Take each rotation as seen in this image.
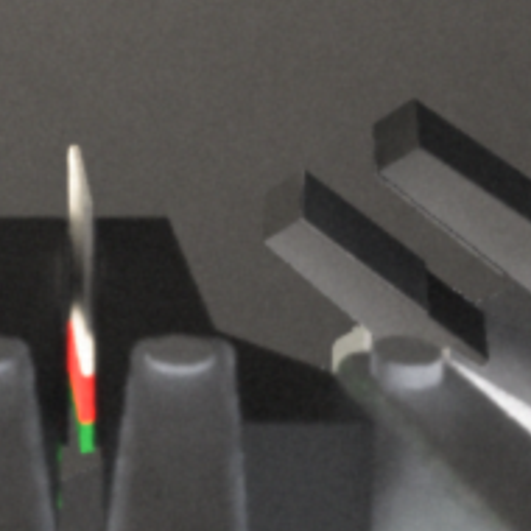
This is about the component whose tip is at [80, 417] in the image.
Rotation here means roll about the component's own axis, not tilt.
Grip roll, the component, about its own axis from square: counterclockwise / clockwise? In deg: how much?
8° counterclockwise
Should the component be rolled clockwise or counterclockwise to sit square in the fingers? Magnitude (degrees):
8° clockwise
